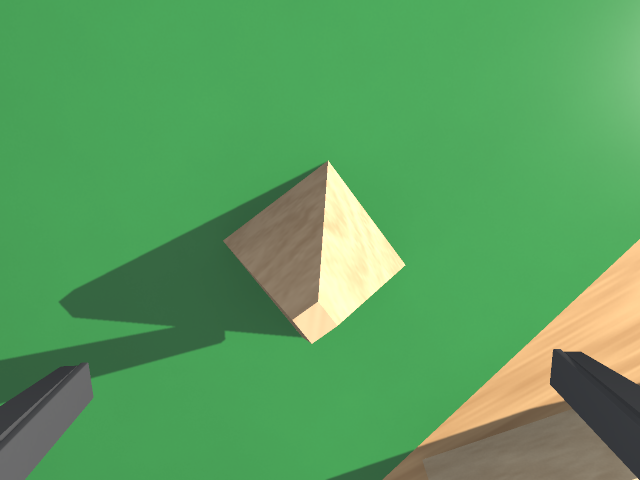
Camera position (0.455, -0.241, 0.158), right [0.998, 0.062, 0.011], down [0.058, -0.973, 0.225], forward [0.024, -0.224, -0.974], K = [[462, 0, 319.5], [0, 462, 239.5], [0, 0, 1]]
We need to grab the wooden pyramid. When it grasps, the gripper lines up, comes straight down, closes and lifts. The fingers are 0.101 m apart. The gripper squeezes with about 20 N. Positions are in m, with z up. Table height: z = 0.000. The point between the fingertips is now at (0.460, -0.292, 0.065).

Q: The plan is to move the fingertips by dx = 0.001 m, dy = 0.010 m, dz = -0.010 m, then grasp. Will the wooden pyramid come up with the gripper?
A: Yes

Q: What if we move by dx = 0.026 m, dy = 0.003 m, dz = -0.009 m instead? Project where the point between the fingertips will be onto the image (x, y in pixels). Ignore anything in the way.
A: (429, 349)

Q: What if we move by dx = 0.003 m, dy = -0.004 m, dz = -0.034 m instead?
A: (330, 326)

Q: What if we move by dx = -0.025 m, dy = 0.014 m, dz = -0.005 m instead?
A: (215, 297)

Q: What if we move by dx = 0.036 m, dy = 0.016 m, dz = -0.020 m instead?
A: (466, 285)

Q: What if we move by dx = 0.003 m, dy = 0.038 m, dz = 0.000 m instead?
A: (350, 203)

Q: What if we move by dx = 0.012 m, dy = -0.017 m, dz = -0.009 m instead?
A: (363, 418)

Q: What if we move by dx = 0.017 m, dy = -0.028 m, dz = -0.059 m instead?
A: (361, 363)
